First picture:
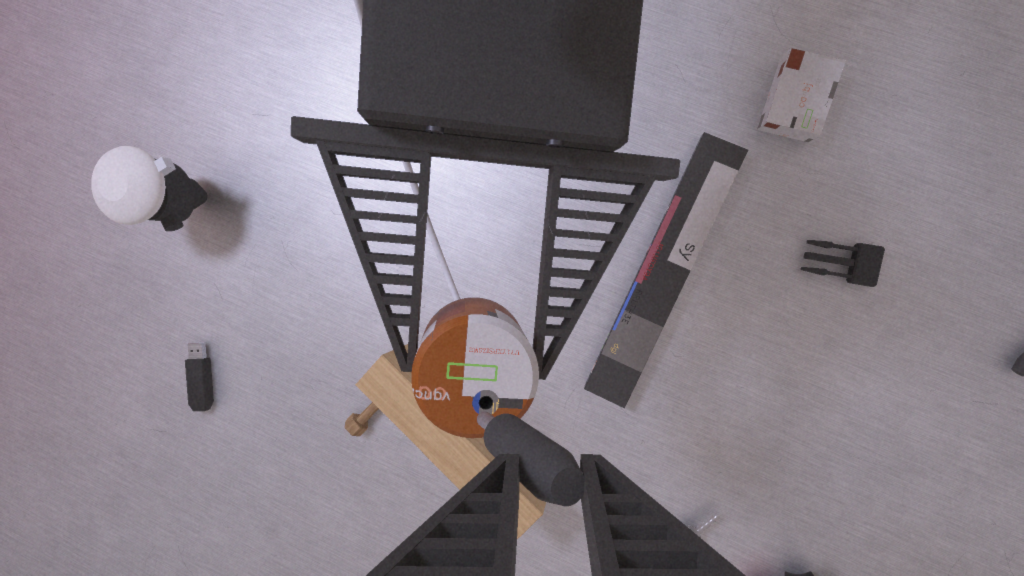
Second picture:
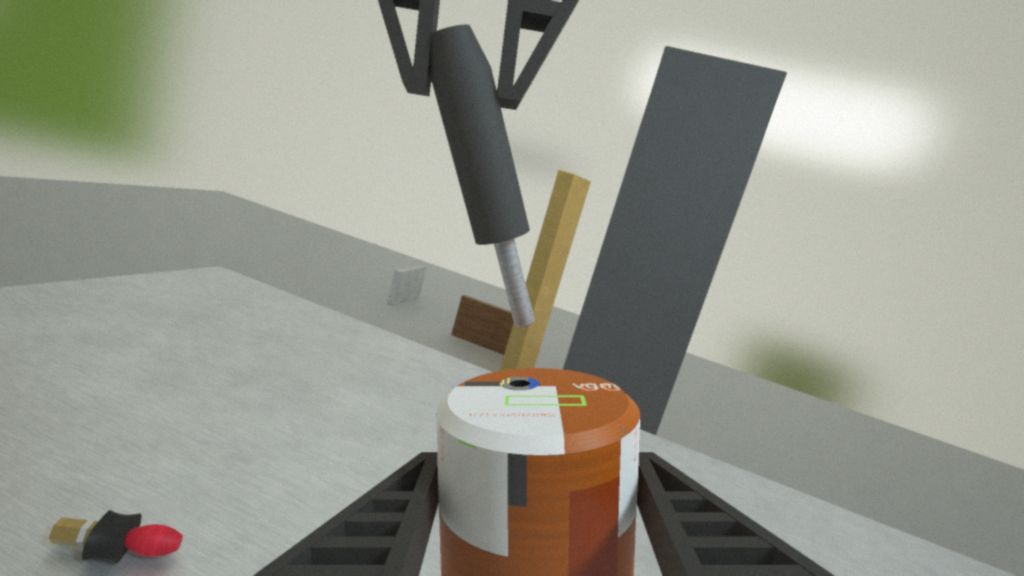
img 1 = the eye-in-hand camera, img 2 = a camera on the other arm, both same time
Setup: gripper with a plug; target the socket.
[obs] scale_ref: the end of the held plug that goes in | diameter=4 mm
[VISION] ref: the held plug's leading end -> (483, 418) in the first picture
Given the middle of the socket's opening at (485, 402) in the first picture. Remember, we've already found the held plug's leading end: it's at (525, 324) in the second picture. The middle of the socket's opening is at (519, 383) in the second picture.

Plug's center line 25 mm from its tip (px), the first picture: (514, 443)
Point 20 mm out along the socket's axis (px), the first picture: (489, 428)
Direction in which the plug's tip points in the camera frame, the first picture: [-0.35, 0.00, 0.94]
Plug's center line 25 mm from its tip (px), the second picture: (493, 199)
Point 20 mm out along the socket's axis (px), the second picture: (519, 283)
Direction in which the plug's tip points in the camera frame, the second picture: [0.23, 0.93, 0.29]
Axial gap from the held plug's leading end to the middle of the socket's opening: 11.9 mm
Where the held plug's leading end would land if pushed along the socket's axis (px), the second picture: (525, 382)
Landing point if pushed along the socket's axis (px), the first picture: (482, 403)

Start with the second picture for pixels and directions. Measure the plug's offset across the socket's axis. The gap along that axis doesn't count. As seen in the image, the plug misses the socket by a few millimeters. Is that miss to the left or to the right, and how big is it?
To the right, 1.1 mm

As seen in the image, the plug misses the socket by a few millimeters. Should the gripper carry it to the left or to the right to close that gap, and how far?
To the left, 1.1 mm

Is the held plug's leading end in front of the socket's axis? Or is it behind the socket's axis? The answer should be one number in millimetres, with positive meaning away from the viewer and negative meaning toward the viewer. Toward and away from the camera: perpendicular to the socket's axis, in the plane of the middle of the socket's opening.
0.4

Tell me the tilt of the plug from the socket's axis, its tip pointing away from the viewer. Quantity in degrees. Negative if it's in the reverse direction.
7.7

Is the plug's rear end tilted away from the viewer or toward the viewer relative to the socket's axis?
Toward

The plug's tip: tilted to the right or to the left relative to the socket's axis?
Right

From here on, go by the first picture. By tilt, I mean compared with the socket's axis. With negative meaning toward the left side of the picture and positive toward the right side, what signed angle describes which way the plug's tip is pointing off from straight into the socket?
-14.7°
